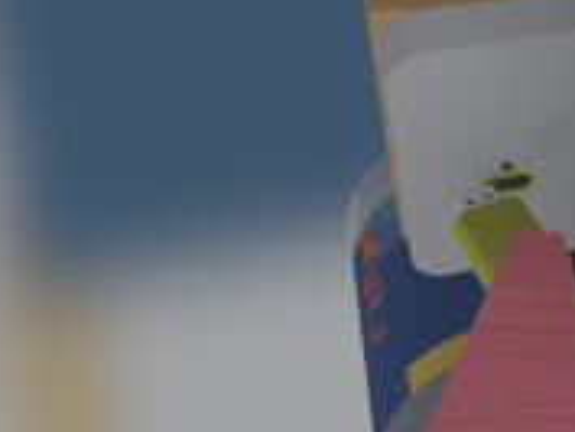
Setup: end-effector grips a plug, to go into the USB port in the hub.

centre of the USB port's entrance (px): [508, 183]
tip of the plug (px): [472, 193]
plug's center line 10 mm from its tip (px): [494, 227]
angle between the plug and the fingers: 27°
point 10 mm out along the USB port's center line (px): [519, 219]
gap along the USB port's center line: 2.2 mm
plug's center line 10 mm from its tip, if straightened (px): [482, 230]
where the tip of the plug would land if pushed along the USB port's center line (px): [470, 185]

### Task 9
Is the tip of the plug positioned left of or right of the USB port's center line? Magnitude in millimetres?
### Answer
6.8 mm left

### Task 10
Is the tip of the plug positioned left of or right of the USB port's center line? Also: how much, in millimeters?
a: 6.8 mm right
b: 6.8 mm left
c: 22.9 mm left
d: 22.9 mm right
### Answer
b

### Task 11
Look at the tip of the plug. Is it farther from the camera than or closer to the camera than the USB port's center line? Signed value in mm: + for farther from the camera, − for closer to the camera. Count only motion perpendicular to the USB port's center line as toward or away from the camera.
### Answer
-2.3

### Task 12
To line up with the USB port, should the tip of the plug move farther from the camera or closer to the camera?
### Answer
farther

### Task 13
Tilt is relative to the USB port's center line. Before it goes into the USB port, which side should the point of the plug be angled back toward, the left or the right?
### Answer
It should be angled back toward the right.

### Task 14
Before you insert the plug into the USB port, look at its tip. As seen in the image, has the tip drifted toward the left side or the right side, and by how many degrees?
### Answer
The left side, 12 degrees

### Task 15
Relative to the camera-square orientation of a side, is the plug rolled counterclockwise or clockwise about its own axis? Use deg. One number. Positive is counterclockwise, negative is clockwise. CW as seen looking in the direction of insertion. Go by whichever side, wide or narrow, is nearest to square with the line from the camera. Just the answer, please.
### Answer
-21
